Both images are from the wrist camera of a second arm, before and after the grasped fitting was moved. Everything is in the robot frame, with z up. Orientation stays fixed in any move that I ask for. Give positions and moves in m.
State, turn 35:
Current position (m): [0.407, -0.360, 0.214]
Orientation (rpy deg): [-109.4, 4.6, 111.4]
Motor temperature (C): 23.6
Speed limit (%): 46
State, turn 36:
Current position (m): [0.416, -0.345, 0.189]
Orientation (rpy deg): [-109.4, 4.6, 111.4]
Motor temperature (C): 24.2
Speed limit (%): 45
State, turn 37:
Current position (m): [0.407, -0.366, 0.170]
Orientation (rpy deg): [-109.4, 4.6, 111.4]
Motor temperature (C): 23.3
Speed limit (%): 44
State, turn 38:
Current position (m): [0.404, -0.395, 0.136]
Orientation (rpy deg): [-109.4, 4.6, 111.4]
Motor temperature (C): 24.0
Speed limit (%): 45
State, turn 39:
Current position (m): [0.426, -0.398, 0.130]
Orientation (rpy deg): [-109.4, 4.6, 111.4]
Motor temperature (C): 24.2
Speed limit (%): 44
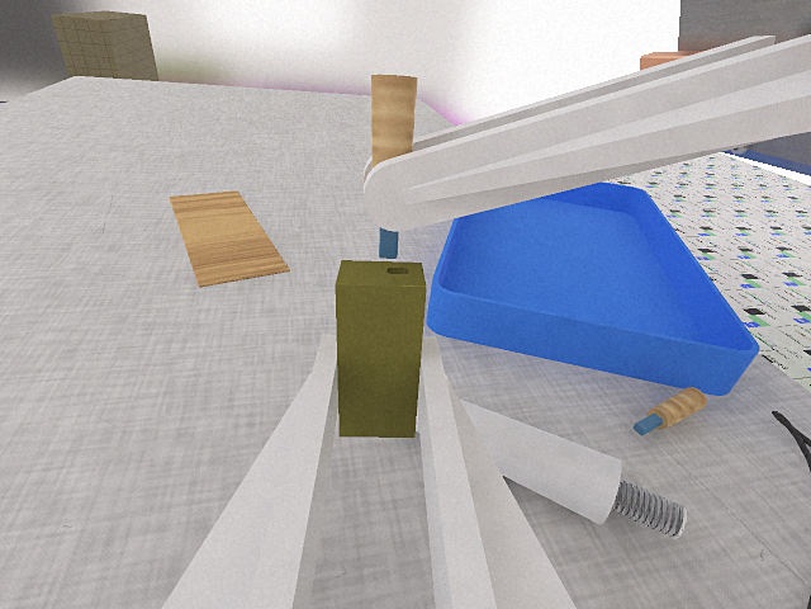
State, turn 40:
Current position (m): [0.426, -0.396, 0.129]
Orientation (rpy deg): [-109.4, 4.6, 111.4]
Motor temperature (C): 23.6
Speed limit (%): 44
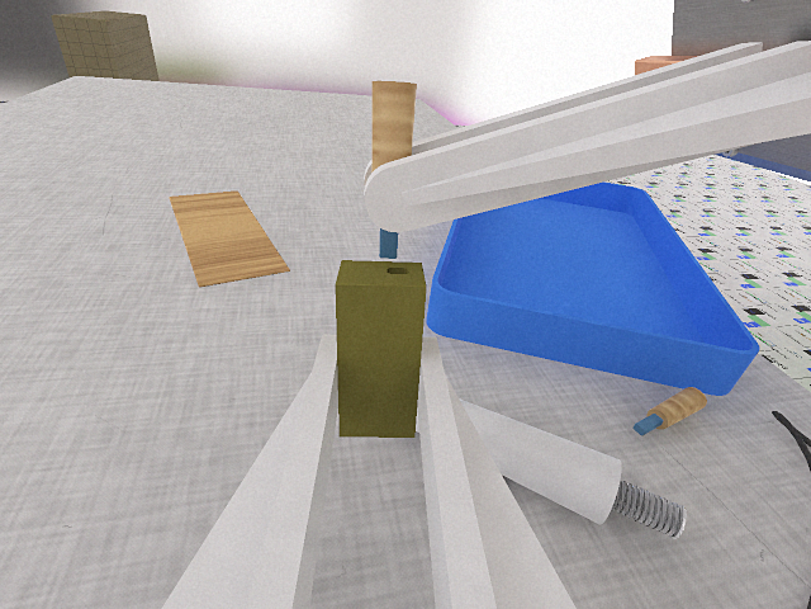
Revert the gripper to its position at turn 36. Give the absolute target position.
[0.416, -0.345, 0.189]
